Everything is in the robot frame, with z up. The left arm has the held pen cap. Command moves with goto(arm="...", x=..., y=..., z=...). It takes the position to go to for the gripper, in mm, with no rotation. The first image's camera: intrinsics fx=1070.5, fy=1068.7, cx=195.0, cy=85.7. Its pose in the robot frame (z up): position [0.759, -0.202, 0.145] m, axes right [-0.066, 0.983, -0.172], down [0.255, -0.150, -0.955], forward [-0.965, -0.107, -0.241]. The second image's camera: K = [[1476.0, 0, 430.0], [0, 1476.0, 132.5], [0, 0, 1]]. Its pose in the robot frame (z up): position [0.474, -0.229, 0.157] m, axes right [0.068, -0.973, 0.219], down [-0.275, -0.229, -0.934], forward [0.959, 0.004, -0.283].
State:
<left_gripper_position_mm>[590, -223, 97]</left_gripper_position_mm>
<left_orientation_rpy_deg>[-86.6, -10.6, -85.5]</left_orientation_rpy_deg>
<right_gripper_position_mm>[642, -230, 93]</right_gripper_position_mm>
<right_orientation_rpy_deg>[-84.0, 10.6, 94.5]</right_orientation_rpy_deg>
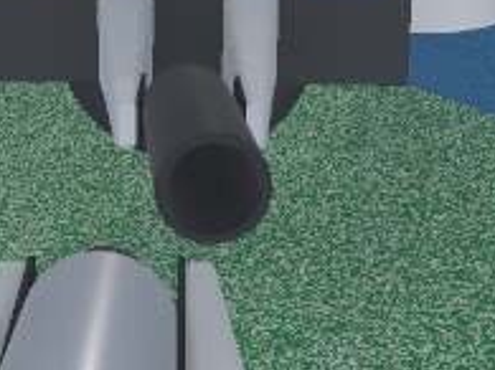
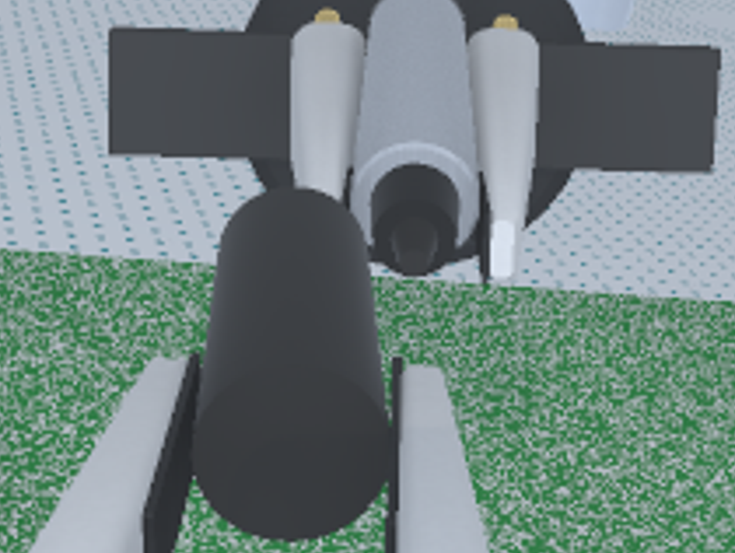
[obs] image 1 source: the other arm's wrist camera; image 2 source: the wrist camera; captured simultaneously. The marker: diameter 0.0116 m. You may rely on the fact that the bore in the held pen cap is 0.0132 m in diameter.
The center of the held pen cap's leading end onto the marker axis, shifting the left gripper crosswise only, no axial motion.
goto(arm="left", x=591, y=-237, z=93)
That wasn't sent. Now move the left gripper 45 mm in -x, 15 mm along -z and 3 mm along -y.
goto(arm="left", x=545, y=-226, z=82)
